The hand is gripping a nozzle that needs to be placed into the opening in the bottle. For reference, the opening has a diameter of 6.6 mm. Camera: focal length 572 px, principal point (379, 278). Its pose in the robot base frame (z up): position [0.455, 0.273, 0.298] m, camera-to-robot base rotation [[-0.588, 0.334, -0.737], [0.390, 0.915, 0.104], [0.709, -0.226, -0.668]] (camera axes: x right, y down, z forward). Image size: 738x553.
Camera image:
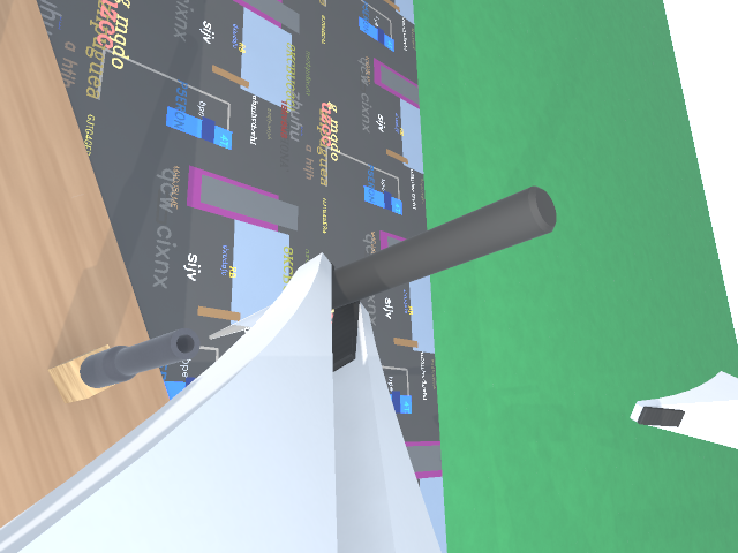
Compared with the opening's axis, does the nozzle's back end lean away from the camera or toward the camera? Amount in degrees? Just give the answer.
Away, 1 degree
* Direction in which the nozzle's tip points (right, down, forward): [-0.71, 0.27, 0.65]
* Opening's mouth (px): (185, 343)
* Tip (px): (210, 337)
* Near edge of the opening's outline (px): (177, 346)
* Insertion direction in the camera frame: [-0.71, 0.23, 0.67]
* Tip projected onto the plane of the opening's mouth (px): (187, 344)
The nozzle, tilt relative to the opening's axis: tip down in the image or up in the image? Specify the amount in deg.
Down, 2 degrees
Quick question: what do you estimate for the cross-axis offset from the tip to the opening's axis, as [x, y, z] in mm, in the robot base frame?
[0.5, -0.6, 0.0]
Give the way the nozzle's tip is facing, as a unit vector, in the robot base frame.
[0.03, 0.04, -1.00]
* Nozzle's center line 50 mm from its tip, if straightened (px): (303, 308)
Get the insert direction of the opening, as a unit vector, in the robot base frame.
[0.00, 0.00, -1.00]
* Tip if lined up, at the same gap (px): (208, 336)
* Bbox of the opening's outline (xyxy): [176, 334, 194, 353]
